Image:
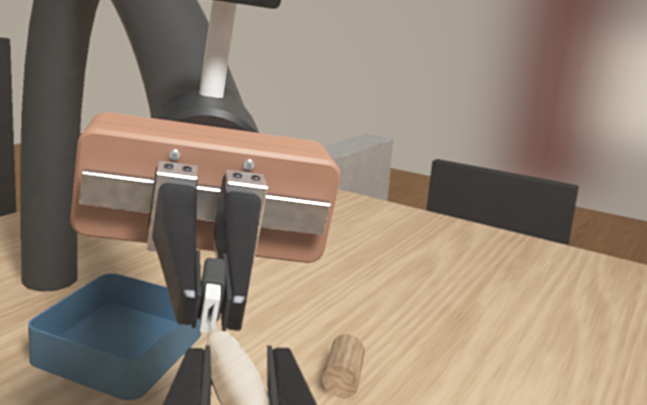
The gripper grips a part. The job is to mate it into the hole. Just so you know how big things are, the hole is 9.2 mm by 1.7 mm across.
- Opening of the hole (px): (209,315)
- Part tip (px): (209,328)
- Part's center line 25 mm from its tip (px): (240,390)
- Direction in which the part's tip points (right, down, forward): [-0.31, -0.32, 0.90]
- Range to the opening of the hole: 18.7 cm
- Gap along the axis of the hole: 9.0 mm
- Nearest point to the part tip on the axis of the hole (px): (208,333)
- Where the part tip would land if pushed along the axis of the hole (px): (210,311)
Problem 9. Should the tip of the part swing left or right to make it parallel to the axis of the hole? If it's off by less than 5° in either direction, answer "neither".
Right
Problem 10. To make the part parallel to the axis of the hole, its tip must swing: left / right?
Right
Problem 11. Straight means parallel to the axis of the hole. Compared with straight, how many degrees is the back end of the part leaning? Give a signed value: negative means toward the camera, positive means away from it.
+4°
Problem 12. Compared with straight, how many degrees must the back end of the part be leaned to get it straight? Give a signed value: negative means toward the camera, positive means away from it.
-4°
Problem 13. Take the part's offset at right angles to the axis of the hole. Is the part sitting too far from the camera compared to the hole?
No
